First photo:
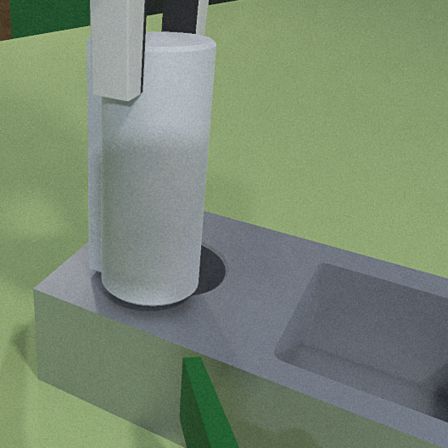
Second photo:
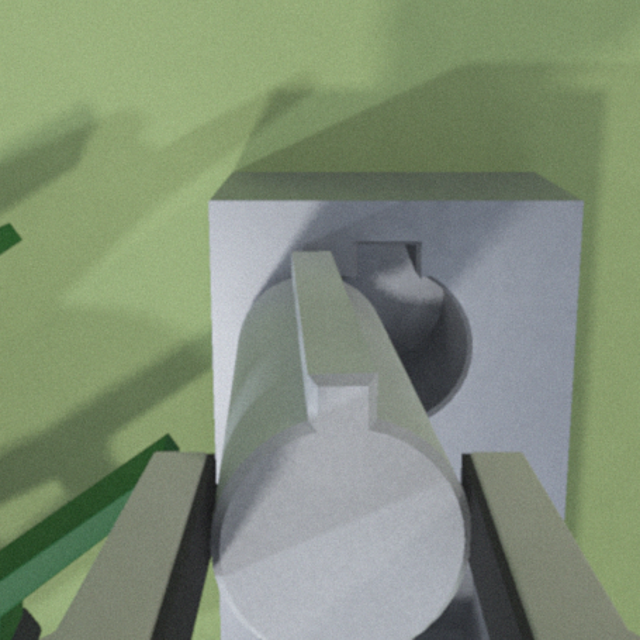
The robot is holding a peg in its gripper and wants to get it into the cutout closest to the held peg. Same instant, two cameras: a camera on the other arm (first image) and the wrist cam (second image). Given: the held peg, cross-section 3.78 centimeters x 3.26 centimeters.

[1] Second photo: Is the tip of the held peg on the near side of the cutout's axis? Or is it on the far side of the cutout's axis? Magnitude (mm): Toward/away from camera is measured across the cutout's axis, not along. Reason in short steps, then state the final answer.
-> The second photo: leading end at (311, 345), cutout at (385, 348)
The first photo: leading end at (149, 281), cutout at (173, 263)
Let g be the gap along the axis, d the offset away from the second photo's camera, and s the offset to the right in the second photo
s ≈ -16.6 mm
In the second photo it looks -3.6 mm out along the axis: 0.37 g + 0.92 d + 0.12 s = -3.6
In the first photo it looks -7.0 mm out along the axis: 0.83 g - 0.17 d + 0.52 s = -7.0
Solving: g = 1.5 mm, d = -2.3 mm
Answer: Near side, 2.3 mm
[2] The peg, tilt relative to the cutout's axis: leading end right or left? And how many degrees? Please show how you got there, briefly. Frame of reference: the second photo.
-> Leading end at (311, 345)
50 mm back along its center line: (326, 442)
If it were straight, that would be at (303, 460)
The difference has a component of 24.1 px right
At about 6.24 px/mm, that's 24.1 / 6.24 = 3.9 mm
Its tail end leans asin(3.9 / 50) = 4° that way, so its leading end points left
Answer: Left, 4°
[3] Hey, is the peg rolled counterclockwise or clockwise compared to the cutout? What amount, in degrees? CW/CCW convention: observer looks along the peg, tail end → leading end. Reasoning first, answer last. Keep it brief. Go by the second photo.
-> Across its leading end, its midline runs from (244, 347) to (377, 343)
Matched to the cutout, that would run from (244, 347) to (377, 343)
So it's rolled about 0°
Answer: 0°
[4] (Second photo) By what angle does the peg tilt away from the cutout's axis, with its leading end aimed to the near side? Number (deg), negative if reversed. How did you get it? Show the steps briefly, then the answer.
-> Leading end at (311, 345)
50 mm back along its center line: (326, 442)
If it were straight, that would be at (303, 460)
The difference has a component of 16.2 px to the near side
At about 5.79 px/mm, that's 16.2 / 5.79 = 2.8 mm
Its tail end leans asin(2.8 / 50) = 3° that way, so its leading end points to the far side
Answer: -3
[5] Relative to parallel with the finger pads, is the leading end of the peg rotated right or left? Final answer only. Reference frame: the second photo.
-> Left
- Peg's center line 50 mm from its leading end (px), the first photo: (154, 139)
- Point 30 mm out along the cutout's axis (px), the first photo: (180, 188)
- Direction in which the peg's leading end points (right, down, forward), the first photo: [0.00, 0.91, 0.42]
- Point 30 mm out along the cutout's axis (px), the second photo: (397, 408)
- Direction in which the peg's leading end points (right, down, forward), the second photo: [-0.07, -0.12, 0.99]
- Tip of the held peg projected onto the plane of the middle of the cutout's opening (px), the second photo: (311, 342)
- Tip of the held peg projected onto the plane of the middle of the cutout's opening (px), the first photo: (149, 285)
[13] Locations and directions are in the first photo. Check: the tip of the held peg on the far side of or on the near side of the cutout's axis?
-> Near side
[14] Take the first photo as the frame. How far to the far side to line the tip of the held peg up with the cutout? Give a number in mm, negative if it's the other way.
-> 14.9
